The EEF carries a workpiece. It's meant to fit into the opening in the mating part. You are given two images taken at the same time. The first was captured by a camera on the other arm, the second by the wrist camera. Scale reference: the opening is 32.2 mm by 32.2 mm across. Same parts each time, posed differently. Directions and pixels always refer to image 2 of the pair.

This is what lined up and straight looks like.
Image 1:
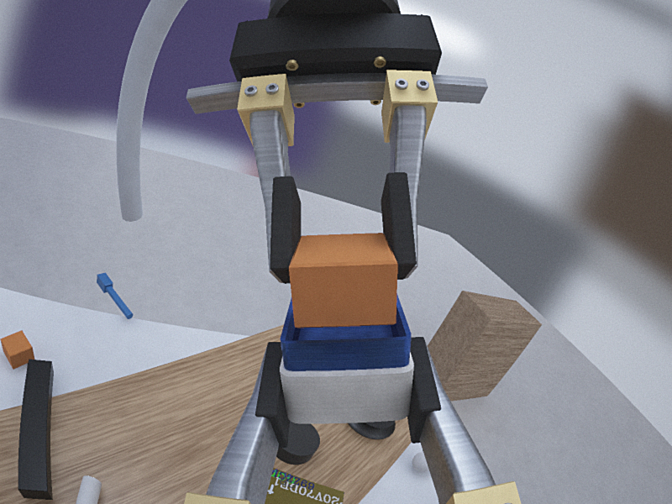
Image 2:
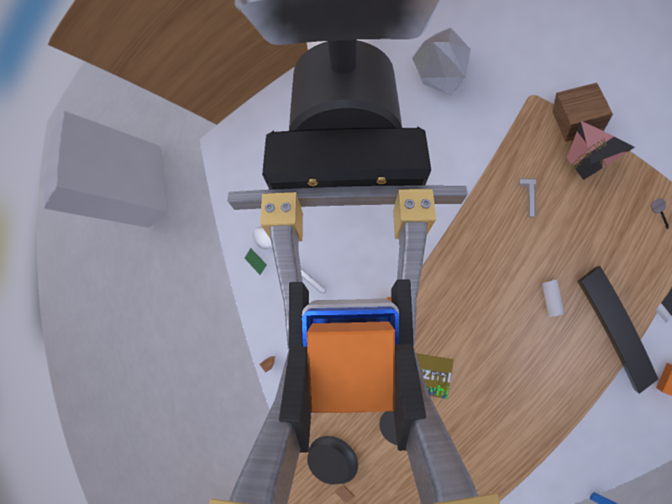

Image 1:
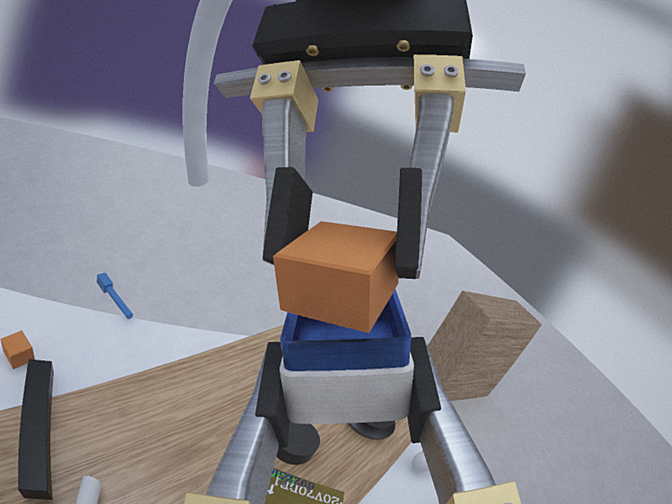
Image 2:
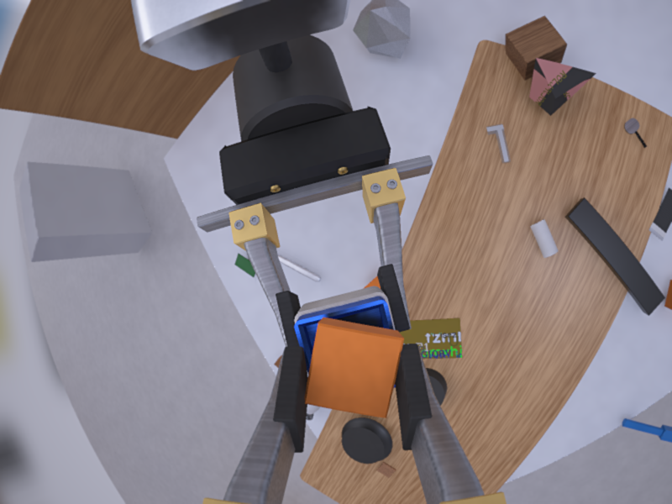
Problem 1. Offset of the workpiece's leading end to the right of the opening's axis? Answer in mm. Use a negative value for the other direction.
0.7

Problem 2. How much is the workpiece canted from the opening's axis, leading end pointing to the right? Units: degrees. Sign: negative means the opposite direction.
1.5

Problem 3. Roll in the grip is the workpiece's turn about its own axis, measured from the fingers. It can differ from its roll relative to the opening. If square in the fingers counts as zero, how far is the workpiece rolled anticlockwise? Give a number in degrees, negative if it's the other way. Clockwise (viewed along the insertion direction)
-11.9

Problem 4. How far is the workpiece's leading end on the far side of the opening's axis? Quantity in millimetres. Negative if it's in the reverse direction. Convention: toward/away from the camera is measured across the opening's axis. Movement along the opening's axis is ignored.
0.7

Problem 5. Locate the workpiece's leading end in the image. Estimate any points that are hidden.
(353, 359)

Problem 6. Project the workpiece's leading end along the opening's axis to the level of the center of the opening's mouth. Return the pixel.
(353, 356)

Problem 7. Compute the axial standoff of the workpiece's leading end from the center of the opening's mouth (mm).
4.3
